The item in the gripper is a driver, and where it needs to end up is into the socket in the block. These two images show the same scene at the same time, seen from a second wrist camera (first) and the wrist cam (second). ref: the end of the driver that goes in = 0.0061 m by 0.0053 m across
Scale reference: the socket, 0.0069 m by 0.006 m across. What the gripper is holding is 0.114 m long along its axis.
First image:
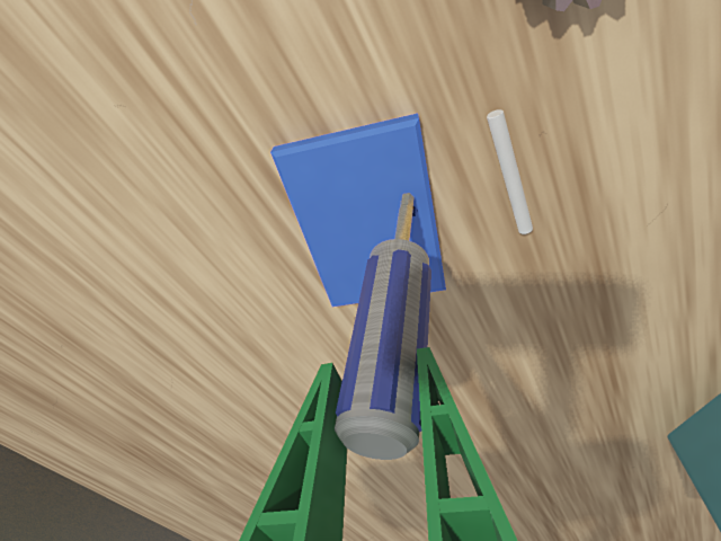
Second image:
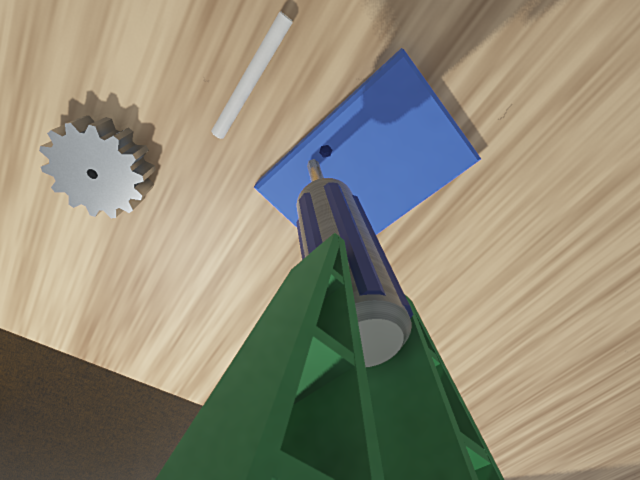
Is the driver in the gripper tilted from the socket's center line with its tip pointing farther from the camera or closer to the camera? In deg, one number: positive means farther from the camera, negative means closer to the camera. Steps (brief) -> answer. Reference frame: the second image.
Tip at (312, 164)
50 mm back along its center line: (328, 213)
If it were straight, that would be at (307, 209)
The difference has a component of 3.3 px farther from the camera
At about 2.32 px/mm, that's 3.3 / 2.32 = 1.4 mm
Its rear end leans asin(1.4 / 50) = 2° that way, so its tip points closer to the camera
Final answer: -2
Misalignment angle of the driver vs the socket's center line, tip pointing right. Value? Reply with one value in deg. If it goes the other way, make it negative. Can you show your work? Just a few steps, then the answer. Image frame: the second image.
Tip at (312, 164)
50 mm back along its center line: (328, 213)
If it were straight, that would be at (307, 209)
The difference has a component of 20.6 px right
At about 2.6 px/mm, that's 20.6 / 2.6 = 7.9 mm
Its rear end leans asin(7.9 / 50) = 9° that way, so its tip points left
Final answer: -9
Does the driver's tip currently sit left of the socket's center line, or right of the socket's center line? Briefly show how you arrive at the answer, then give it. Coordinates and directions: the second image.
Tip at (312, 164), socket at (325, 151)
Gap along the axis ≈ 1.9 mm
Pushed straight in, it lands at (313, 162)
Its miss has a component of 11.9 px left
Scale that way ≈ 2.01 px/mm
Offset = 11.9 / 2.01 = 5.9 mm
Final answer: left
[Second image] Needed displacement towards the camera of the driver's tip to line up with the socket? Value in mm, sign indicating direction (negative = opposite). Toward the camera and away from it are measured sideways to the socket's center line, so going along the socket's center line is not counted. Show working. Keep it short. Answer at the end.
The second image: tip at (312, 164), socket at (325, 151)
The first image: tip at (407, 197), socket at (410, 211)
Let g be the gap along the axis, d the offset away from the second image's camera, and s the offset to the right in the second image
s ≈ -6.0 mm
In the second image it looks 6.4 mm out along the axis: 0.31 g + 0.95 d + 0.05 s = 6.4
In the first image it looks -6.5 mm out along the axis: 0.51 g - 0.57 d + 0.65 s = -6.5
Solving: g = 2.0 mm, d = 6.4 mm
Final answer: 6.4
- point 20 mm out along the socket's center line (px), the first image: (413, 235)
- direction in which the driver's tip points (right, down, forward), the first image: [0.16, -0.71, 0.69]
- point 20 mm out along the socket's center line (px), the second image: (325, 165)
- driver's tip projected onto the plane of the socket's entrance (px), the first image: (407, 195)
